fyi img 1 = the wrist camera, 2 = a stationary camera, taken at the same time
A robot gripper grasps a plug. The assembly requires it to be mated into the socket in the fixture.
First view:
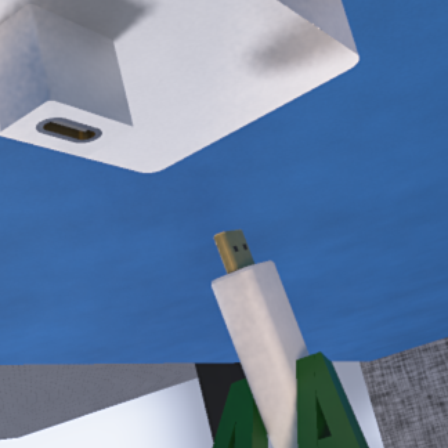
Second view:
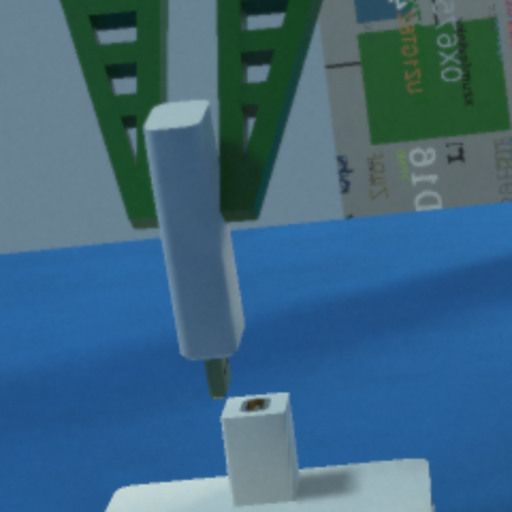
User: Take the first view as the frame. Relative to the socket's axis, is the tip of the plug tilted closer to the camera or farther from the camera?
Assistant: Closer
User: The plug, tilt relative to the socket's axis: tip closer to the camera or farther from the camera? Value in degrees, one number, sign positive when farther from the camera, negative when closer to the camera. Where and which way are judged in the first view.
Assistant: -11
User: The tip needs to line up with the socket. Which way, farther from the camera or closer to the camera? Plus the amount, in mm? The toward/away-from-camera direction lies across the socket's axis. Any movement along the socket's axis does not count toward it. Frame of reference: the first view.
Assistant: 29 mm closer
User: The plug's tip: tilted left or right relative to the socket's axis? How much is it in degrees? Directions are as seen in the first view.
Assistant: 7 deg left
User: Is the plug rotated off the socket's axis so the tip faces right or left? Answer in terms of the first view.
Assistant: Left
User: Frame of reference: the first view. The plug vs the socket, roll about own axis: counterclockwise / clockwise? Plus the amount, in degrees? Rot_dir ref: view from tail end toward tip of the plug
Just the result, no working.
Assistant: 5 deg clockwise
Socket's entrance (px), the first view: (69, 130)
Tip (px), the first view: (227, 232)
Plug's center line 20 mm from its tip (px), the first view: (269, 341)
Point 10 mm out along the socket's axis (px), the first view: (84, 198)
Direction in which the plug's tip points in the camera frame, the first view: [-0.36, -0.93, 0.03]
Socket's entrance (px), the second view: (255, 405)
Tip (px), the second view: (221, 387)
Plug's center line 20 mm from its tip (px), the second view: (199, 257)
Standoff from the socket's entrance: 10 mm
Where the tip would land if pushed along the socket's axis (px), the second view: (230, 457)
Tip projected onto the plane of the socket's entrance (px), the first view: (213, 178)
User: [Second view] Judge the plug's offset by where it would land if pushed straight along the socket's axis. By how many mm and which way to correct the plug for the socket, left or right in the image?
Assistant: 5 mm right
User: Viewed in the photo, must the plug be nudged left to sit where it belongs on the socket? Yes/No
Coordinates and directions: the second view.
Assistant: No
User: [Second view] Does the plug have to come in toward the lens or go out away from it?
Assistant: out
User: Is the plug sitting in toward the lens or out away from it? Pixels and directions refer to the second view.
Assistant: in
